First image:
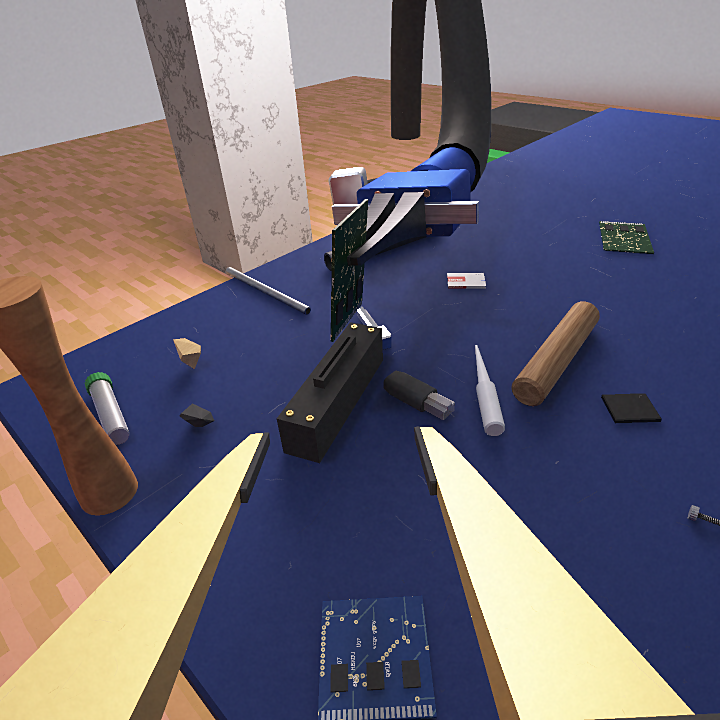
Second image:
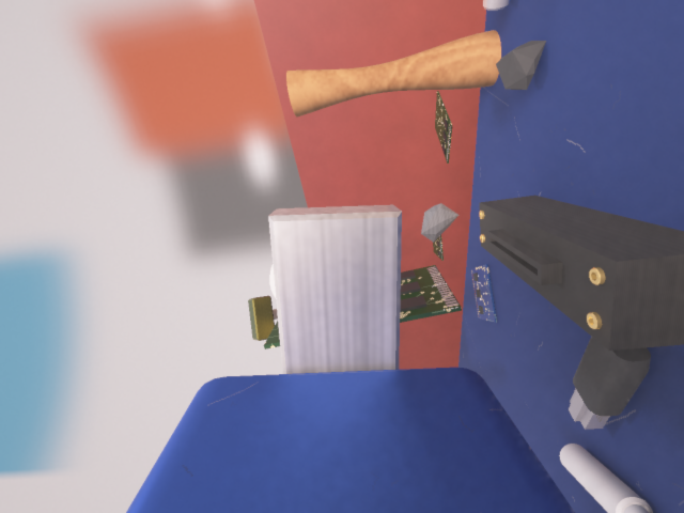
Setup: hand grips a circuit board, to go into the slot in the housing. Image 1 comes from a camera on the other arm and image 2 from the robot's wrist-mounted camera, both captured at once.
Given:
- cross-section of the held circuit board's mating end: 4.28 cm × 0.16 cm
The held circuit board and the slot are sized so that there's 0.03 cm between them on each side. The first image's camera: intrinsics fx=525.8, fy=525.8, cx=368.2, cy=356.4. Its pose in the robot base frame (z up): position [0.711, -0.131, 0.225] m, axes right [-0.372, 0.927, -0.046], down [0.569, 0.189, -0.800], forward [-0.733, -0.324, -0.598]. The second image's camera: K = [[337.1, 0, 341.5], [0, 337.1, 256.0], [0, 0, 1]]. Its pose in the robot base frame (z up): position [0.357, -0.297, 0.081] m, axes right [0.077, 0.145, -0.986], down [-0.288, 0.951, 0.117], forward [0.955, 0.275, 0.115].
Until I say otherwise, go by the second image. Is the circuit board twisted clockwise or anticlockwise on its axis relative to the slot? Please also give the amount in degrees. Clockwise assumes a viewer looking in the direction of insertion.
anticlockwise, 0.3°
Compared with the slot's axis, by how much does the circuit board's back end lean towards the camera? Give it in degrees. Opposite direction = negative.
-2.1
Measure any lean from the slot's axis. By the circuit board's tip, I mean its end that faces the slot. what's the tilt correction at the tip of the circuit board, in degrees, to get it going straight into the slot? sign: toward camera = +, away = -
-2.1°
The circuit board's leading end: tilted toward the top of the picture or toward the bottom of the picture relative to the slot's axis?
up
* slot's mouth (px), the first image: x=335, y=356
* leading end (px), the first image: x=347, y=322
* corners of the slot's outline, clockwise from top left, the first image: x=348, y=336, x=351, y=337, x=321, y=377, x=318, y=377
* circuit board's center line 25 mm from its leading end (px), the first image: x=348, y=285
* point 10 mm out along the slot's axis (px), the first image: x=334, y=342
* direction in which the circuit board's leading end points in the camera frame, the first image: [-0.06, 0.78, 0.63]
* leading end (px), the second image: x=446, y=284
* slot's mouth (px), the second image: x=509, y=253
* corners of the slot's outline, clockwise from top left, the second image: x=490, y=237, x=537, y=269, x=537, y=275, x=490, y=241
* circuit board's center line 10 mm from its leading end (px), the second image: x=420, y=289
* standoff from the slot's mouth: 24.4 mm
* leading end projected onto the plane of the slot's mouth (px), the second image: x=514, y=276
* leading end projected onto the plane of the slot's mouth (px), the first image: x=349, y=355
